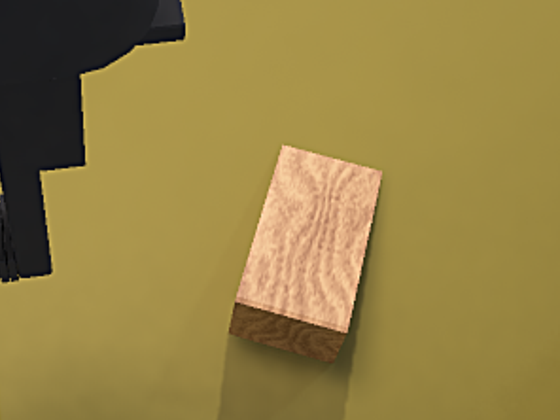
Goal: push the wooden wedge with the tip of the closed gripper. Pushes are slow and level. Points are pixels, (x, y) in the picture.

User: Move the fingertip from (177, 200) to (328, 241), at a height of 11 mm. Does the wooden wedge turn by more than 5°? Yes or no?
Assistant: Yes
